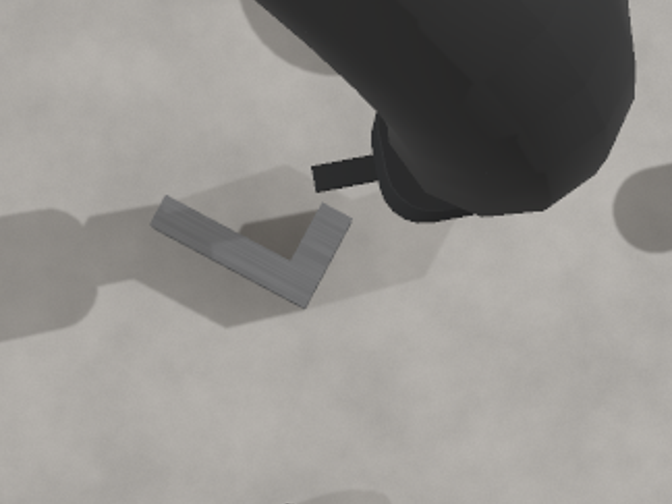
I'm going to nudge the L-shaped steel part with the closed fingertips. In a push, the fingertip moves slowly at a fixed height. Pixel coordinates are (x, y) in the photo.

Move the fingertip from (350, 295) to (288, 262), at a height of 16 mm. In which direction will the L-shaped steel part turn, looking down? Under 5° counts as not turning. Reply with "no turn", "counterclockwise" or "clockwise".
no turn
